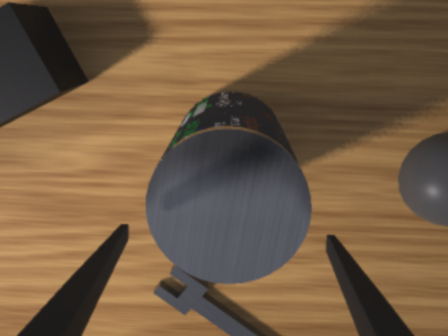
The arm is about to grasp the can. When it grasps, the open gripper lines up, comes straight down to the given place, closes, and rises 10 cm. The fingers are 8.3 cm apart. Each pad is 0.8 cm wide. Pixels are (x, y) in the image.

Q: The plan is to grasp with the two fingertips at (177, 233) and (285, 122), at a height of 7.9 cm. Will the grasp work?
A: Yes
